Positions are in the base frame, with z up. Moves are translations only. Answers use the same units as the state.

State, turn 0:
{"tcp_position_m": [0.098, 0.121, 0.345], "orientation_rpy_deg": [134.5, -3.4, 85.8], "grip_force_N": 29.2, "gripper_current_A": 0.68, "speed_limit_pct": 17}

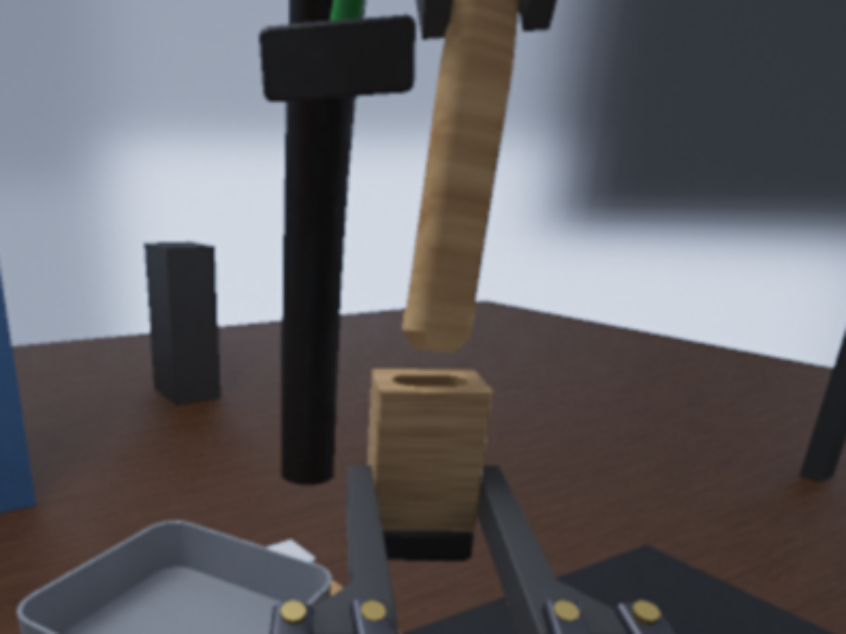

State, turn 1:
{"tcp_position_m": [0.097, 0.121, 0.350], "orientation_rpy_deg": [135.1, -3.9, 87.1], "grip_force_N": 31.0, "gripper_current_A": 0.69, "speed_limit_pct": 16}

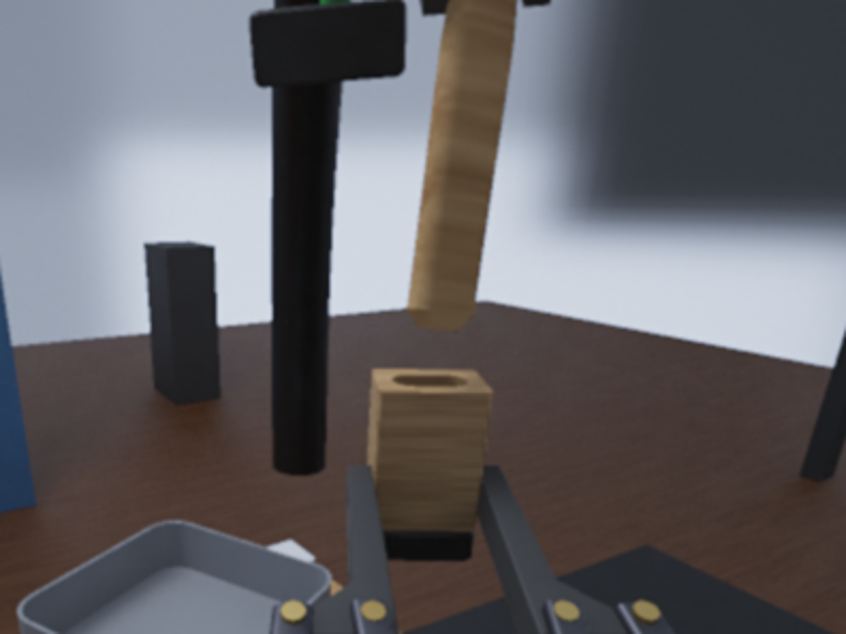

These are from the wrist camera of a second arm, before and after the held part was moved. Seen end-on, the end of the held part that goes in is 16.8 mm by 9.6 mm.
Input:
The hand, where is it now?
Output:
[0.097, 0.121, 0.350]
